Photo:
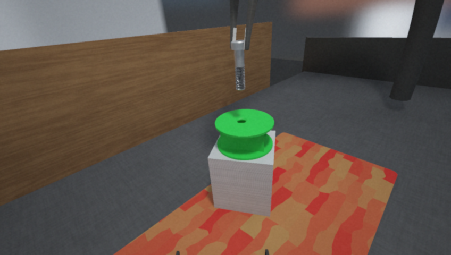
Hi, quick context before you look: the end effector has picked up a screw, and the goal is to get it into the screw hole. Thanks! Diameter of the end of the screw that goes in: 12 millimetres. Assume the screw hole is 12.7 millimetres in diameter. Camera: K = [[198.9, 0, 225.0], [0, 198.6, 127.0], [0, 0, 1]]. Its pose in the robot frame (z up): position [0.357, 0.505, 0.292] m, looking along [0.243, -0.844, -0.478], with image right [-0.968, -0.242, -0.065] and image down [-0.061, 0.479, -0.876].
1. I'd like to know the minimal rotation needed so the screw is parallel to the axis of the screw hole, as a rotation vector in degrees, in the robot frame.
[0, 0, 0]

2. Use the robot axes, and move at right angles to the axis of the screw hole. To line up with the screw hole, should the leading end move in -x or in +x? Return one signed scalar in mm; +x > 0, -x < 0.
0.0

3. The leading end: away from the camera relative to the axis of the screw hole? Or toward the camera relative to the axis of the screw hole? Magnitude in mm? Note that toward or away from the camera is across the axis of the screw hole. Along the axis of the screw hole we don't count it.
Unclear from this view: somewhere between 8.0 mm toward and 5.0 mm away. I'd look again from closer, or from another side.

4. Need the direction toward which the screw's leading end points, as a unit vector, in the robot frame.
[-0.01, -0.01, -1.00]
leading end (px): (240, 88)
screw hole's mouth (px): (241, 120)
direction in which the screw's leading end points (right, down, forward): [0.07, 0.87, 0.48]
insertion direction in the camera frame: [0.07, 0.88, 0.48]
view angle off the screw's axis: 72°
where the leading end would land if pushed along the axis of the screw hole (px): (241, 120)
